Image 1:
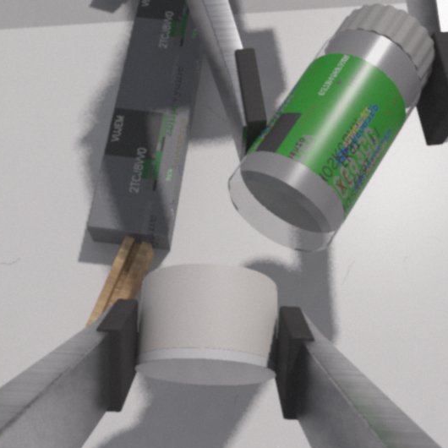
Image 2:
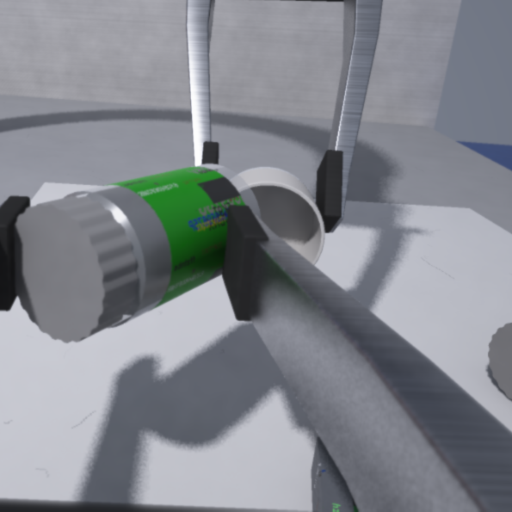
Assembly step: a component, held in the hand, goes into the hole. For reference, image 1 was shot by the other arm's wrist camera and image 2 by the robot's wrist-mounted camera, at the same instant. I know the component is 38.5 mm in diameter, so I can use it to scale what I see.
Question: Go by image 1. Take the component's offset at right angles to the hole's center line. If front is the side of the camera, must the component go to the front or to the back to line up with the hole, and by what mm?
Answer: To the back, 11.4 mm.

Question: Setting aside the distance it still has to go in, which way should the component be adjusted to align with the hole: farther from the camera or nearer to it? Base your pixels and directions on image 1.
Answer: Farther

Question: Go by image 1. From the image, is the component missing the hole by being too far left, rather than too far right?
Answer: No

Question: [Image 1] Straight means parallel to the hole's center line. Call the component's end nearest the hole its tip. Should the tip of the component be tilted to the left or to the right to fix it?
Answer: The tip should be tilted to the right.
